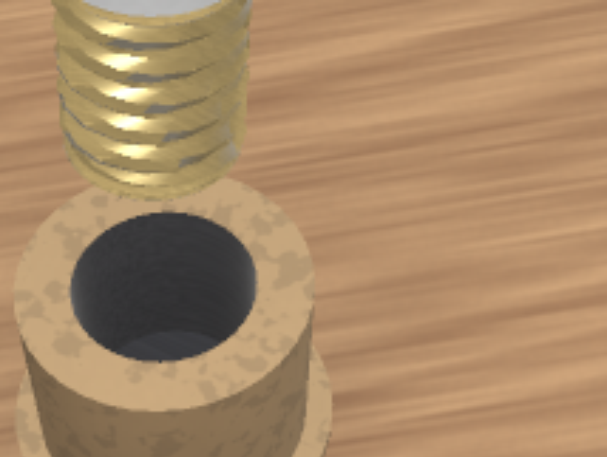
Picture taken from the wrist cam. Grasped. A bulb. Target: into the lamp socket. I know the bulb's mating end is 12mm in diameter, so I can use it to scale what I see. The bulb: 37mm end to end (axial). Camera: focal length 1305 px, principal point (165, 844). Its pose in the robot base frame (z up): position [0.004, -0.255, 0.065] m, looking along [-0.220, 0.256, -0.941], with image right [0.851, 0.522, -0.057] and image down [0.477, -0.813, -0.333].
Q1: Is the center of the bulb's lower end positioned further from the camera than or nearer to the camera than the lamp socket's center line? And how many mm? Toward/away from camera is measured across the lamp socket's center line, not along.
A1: Further, 4 mm
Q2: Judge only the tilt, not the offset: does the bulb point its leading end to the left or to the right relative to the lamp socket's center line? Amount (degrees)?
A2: Left, 4°
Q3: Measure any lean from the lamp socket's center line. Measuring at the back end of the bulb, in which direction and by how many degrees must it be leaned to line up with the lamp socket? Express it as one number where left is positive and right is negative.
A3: +4°
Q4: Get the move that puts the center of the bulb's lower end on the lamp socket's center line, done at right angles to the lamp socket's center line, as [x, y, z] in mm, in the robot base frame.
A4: [2.3, -3.4, 0.0]
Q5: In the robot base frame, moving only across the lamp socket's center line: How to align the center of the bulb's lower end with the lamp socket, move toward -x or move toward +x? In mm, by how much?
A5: +x, 2 mm
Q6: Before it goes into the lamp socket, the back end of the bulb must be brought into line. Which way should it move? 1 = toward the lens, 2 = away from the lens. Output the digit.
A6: 1
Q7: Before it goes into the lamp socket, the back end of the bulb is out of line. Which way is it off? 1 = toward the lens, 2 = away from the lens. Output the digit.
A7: 2
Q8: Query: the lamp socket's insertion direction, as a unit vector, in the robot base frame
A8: [0.00, 0.00, -1.00]
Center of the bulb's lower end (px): (153, 141)
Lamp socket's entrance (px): (163, 285)
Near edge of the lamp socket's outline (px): (169, 361)
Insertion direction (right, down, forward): [0.06, 0.33, 0.94]
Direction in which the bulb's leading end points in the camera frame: [0.00, 0.42, 0.91]
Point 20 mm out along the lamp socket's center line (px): (141, 16)
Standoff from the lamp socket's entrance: 8 mm
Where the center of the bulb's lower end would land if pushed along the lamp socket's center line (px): (160, 238)
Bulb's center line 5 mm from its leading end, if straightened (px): (147, 72)
